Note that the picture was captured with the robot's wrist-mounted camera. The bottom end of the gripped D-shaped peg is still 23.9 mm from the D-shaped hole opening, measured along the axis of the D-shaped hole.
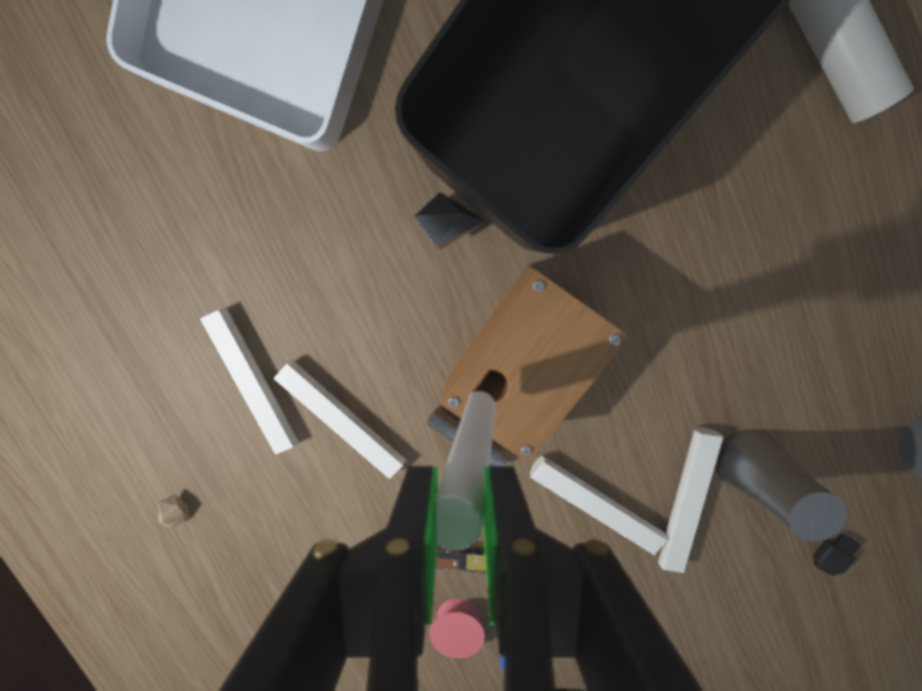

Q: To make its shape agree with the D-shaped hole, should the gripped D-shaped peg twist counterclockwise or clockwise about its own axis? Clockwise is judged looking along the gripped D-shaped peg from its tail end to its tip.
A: Clockwise

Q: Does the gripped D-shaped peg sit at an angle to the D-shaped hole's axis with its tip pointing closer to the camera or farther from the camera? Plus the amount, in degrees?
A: Farther, 2°

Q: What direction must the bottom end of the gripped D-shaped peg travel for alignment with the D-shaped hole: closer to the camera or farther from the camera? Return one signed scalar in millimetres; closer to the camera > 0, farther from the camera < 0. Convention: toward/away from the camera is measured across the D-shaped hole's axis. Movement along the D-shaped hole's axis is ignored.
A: 2.6

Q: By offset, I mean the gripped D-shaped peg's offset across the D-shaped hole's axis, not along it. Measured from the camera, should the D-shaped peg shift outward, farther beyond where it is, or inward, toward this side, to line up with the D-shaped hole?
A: Inward

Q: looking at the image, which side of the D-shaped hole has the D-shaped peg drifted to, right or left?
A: left

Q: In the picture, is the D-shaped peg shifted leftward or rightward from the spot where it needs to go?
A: It's shifted leftward.

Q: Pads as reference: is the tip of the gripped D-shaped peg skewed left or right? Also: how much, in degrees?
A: Right, 7°
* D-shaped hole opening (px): (491, 386)
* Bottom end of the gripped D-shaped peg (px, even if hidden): (479, 407)
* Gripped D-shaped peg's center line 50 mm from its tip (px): (469, 449)
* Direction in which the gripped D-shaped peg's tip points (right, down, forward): [0.11, -0.18, 0.98]
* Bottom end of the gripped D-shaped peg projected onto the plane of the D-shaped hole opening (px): (479, 391)
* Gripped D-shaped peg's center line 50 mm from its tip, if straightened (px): (477, 454)
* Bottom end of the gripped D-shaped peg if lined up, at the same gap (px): (491, 402)
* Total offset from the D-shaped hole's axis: 6.5 mm
